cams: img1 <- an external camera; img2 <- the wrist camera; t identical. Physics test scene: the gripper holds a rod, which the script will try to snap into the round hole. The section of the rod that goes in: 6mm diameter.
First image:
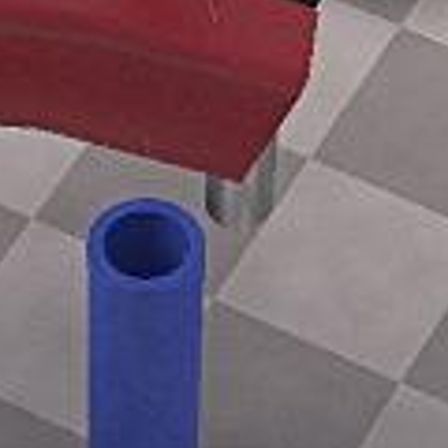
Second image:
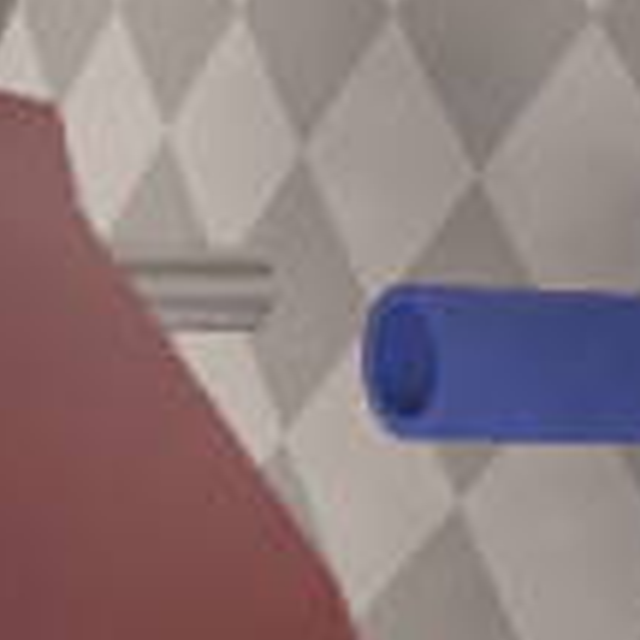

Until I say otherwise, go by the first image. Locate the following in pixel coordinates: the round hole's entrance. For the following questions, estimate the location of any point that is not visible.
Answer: (146, 244)

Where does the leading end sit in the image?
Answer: (238, 202)

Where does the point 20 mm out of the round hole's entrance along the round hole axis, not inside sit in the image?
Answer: (148, 98)

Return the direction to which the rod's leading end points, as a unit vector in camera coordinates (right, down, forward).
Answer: [0.00, 0.58, 0.82]

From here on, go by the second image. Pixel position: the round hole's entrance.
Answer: (404, 361)

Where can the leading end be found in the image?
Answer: (252, 289)

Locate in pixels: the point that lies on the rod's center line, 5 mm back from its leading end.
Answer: (190, 286)

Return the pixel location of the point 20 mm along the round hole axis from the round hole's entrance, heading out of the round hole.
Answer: (146, 353)

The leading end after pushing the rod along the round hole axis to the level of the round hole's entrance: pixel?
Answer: (348, 293)

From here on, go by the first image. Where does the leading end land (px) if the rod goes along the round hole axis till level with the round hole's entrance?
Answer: (235, 258)

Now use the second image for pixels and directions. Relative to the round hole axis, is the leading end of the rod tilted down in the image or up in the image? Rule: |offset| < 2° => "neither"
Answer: neither

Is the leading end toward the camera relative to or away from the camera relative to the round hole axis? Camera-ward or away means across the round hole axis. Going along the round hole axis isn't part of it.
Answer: Away

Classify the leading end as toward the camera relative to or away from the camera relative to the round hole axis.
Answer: Away

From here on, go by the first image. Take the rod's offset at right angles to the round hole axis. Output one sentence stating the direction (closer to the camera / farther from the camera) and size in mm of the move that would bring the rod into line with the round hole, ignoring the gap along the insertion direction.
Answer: Move it 1 mm farther from the camera.

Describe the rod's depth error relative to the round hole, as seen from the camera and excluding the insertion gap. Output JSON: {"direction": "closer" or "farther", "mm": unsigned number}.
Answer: {"direction": "closer", "mm": 1}
